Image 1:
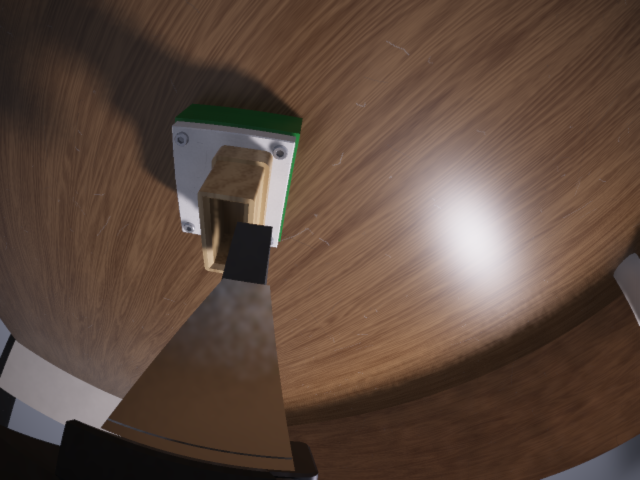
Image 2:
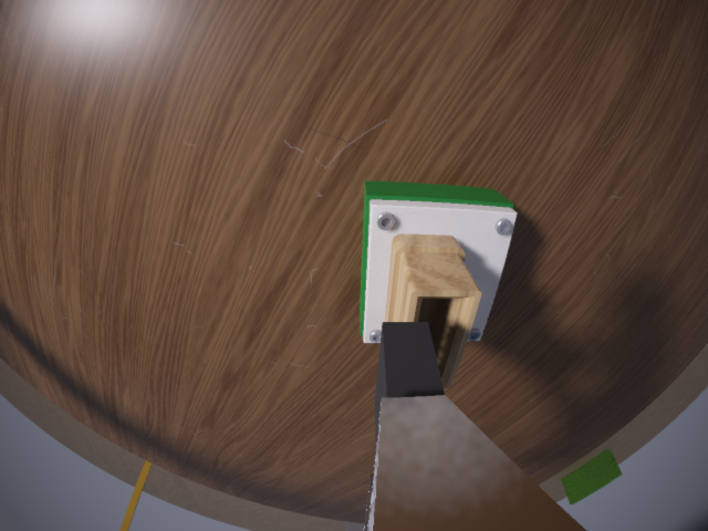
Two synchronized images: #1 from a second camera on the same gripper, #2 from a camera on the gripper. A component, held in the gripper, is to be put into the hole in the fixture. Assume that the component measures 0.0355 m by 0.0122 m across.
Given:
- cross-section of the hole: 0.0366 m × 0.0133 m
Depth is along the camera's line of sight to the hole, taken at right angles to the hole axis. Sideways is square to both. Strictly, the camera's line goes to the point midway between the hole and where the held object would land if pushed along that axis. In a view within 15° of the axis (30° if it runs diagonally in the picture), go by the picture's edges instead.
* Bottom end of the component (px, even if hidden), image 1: [253, 257]
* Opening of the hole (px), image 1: [225, 240]
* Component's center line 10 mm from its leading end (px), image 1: [249, 278]
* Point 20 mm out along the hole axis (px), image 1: [213, 279]
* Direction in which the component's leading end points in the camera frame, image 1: [-0.02, -0.68, 0.73]
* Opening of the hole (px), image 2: [434, 347]
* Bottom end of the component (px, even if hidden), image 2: [398, 365]
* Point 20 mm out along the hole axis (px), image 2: [447, 397]
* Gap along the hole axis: 7.1 mm
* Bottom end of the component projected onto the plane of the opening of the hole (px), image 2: [396, 348]
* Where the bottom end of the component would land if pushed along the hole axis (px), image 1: [256, 244]
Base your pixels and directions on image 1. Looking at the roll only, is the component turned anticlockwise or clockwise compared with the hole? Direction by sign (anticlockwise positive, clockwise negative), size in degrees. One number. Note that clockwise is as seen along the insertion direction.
1
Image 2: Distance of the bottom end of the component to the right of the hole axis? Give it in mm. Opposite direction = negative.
-12.2
